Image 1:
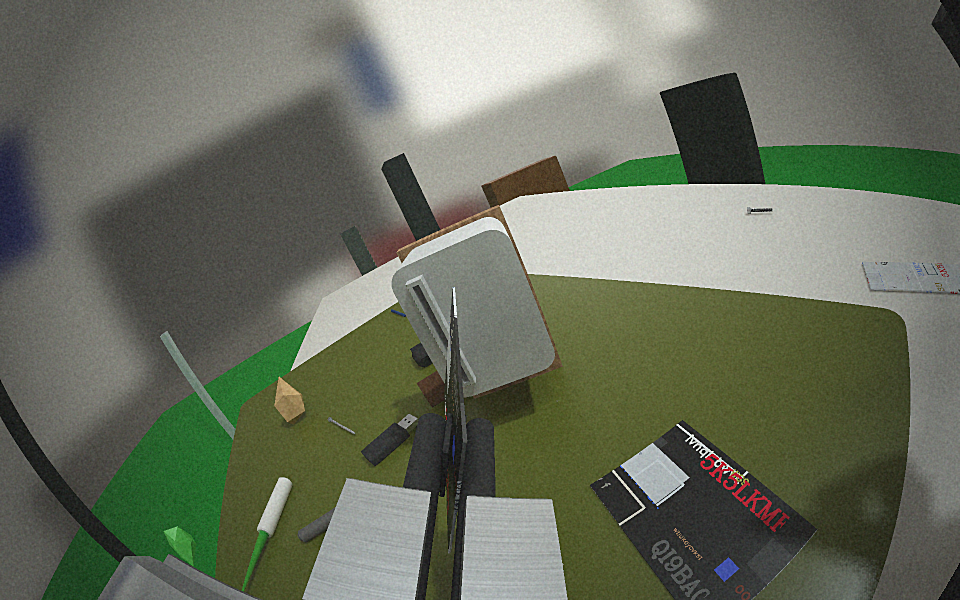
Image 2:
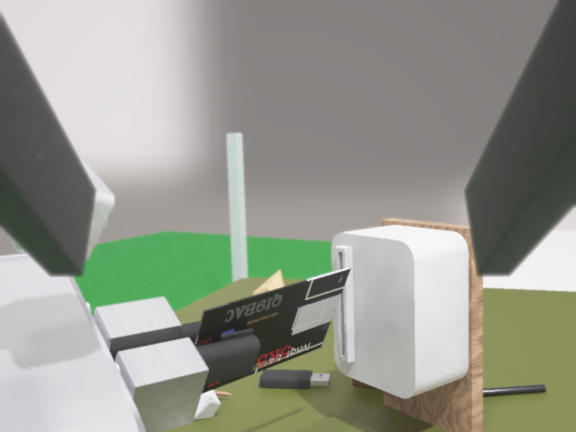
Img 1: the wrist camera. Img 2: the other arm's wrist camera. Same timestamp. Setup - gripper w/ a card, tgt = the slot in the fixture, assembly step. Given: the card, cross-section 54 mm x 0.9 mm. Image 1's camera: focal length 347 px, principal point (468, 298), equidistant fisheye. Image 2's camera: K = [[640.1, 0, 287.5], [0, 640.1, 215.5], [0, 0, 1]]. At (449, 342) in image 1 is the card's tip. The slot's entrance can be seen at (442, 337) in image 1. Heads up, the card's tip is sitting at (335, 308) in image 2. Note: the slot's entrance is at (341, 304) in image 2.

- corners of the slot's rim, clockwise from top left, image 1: (412, 287), (418, 284), (469, 381), (464, 383)
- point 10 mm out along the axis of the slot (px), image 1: (440, 347)
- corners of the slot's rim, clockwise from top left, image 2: (338, 251), (342, 252), (344, 357), (340, 355)
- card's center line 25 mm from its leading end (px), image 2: (298, 321)
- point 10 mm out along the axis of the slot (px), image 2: (326, 308)
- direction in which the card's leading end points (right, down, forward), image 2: [0.76, -0.15, 0.63]
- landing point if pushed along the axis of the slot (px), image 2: (346, 306)
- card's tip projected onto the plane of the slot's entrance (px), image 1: (450, 334)
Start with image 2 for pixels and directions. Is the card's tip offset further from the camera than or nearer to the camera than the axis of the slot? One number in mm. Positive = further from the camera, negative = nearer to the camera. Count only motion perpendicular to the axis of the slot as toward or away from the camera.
-4
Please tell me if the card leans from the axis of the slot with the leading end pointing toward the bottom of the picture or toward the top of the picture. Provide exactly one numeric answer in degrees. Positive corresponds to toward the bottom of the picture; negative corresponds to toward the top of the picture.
-4
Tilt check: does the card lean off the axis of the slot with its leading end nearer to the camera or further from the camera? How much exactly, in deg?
2 degrees further
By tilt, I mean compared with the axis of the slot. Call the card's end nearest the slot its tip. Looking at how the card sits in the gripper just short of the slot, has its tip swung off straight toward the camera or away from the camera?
Its tip has swung 2° away from the camera.
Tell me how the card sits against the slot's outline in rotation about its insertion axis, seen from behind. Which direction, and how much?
Clockwise, 29 degrees
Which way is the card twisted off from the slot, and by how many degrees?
Clockwise, 29°
